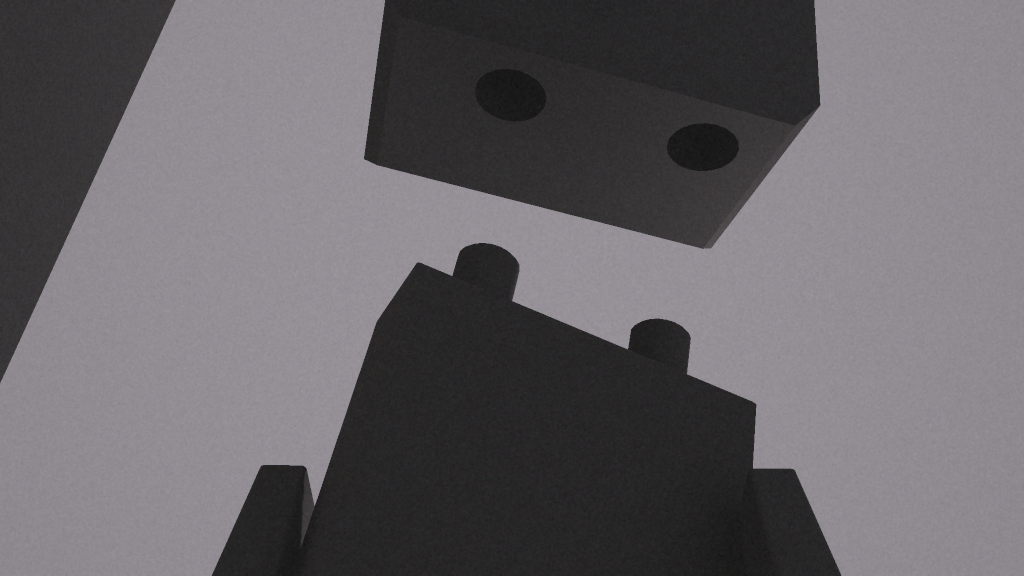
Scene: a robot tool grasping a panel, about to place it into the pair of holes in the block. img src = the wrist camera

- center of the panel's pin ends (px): (577, 297)
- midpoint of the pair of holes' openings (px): (607, 122)
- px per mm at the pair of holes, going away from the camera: 5.0
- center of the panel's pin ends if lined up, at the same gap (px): (595, 229)
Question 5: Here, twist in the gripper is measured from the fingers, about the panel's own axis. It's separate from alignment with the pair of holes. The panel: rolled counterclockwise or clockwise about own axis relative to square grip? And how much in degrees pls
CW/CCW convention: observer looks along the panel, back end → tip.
25° clockwise
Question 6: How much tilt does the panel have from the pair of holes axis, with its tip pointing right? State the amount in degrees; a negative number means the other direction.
3
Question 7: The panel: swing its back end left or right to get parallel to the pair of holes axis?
right
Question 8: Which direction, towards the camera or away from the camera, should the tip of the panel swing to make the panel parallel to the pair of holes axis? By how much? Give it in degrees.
1° towards
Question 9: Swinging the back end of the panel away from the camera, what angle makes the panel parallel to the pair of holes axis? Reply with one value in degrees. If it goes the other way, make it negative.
1
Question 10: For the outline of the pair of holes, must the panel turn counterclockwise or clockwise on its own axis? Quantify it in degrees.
11° counterclockwise
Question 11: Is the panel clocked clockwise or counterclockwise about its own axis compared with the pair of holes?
clockwise
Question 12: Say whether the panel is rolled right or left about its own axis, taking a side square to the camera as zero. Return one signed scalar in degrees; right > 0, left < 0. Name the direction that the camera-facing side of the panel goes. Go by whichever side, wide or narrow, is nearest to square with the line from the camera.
22
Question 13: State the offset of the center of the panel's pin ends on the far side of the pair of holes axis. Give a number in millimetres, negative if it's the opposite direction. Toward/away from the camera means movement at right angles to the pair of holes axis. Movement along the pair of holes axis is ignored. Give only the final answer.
17
